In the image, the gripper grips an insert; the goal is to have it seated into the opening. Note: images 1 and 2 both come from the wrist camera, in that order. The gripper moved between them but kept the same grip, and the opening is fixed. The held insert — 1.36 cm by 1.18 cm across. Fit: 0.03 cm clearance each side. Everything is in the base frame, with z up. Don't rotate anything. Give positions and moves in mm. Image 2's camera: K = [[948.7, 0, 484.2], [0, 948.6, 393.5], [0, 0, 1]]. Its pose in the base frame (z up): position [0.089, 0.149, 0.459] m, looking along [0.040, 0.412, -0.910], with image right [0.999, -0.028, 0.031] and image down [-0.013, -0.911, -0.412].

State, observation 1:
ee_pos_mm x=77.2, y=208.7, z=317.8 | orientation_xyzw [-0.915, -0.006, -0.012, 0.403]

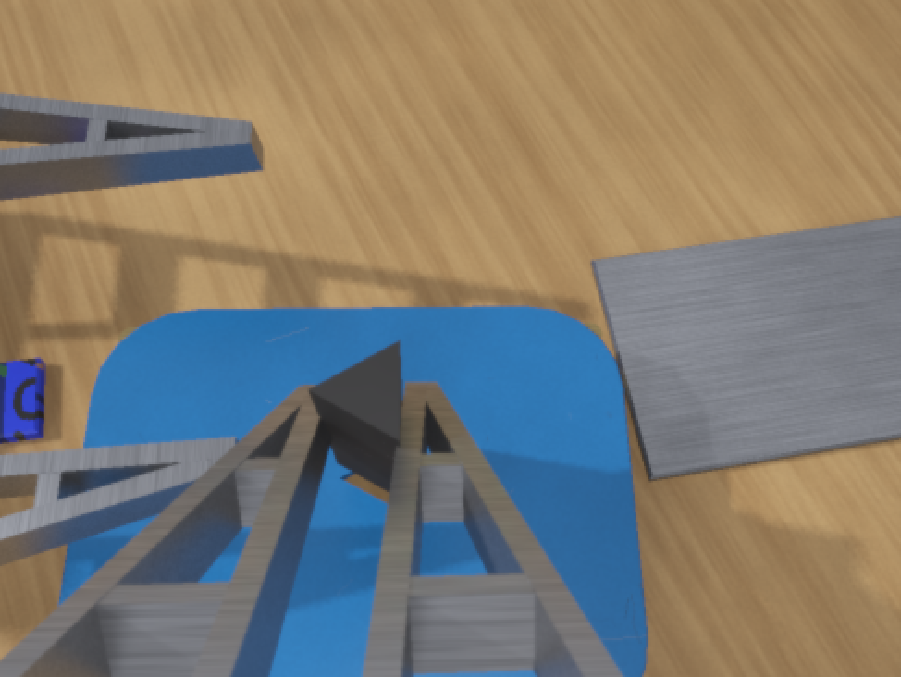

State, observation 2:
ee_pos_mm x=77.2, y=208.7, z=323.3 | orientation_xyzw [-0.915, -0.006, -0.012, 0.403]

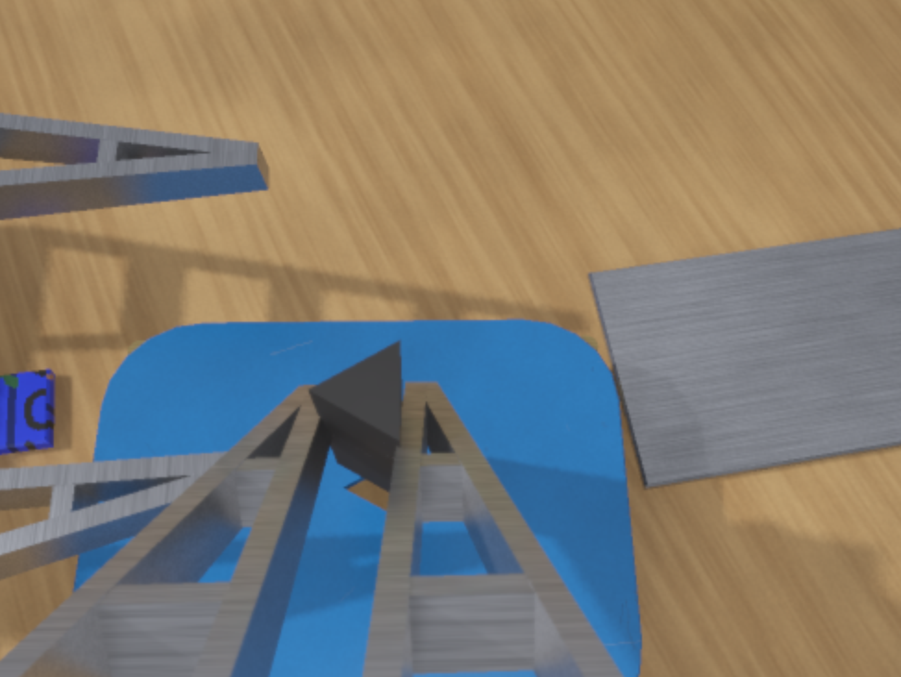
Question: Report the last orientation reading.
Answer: [-0.915, -0.006, -0.012, 0.403]

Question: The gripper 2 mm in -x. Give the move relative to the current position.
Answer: x=-2.0, y=0.0, z=0.0
